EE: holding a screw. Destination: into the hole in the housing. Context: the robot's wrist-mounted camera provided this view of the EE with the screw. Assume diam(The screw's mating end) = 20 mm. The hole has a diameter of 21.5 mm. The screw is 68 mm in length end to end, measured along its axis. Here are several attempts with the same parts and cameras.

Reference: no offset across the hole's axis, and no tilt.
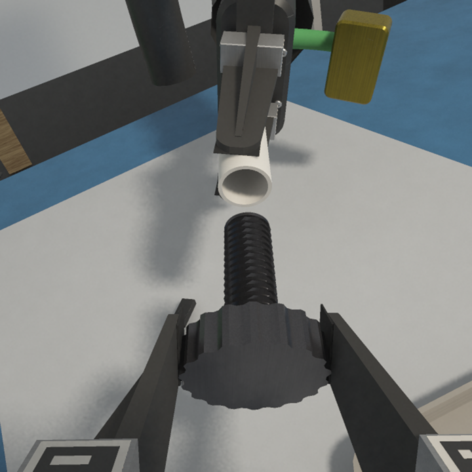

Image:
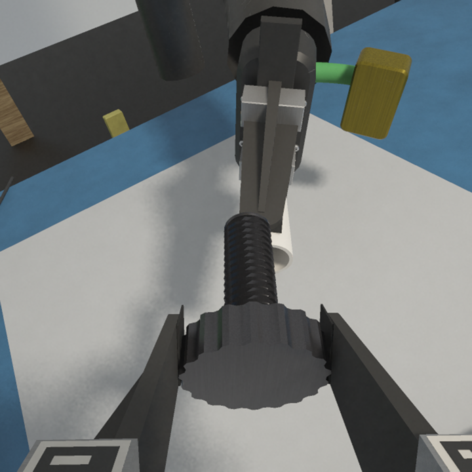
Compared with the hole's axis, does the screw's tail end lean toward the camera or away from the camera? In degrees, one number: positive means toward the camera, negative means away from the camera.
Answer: 4.3

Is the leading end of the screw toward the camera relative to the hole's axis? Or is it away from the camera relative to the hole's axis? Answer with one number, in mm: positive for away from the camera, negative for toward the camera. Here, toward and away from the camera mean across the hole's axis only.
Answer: -29.7

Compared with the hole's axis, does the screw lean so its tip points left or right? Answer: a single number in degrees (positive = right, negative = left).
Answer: -0.9

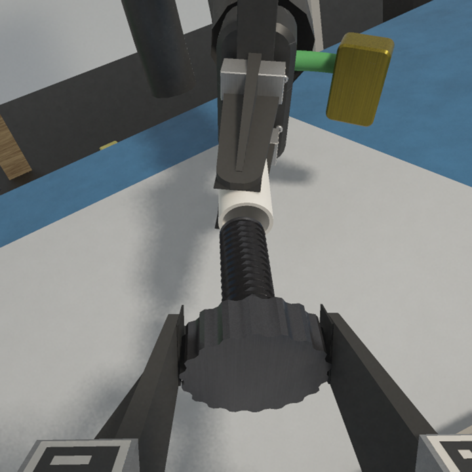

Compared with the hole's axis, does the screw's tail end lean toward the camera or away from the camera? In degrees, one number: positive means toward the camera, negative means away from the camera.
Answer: 3.3

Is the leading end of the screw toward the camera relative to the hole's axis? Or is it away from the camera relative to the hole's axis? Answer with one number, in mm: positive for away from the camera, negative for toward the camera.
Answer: -4.9

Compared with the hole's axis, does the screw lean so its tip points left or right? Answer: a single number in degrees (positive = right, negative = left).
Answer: -2.2

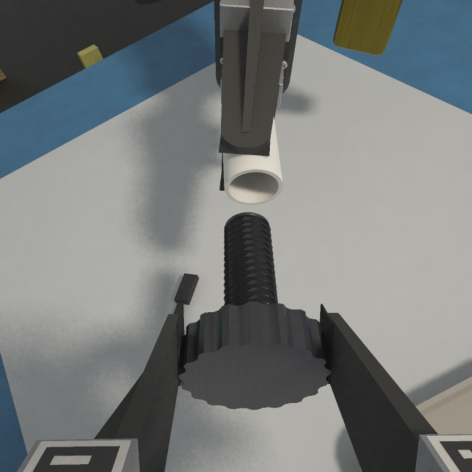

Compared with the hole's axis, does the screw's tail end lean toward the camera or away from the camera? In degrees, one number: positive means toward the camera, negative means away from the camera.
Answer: 11.9

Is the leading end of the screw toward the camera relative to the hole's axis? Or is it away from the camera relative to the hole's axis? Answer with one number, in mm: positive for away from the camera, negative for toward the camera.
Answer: 6.6

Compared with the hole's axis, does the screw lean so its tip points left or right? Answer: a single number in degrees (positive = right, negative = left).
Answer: 0.7

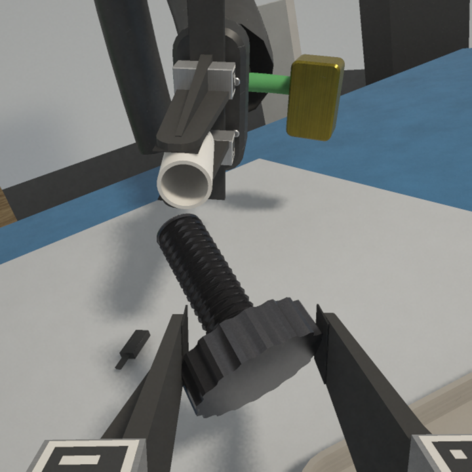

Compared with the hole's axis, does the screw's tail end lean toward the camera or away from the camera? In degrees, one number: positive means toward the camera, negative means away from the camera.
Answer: -12.3

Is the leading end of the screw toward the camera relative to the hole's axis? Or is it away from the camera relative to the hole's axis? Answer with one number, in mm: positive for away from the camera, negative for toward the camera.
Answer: 4.2

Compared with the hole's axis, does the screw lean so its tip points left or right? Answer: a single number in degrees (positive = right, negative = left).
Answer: -30.0

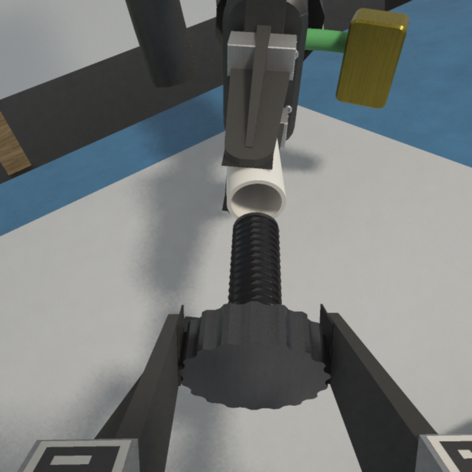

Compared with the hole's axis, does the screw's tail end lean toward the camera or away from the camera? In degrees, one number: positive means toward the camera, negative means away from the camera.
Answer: 0.4

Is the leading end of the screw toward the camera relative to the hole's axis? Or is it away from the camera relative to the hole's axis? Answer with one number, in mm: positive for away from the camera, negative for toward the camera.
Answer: 7.6

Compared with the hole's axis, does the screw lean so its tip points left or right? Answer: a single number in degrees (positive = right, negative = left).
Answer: 3.4
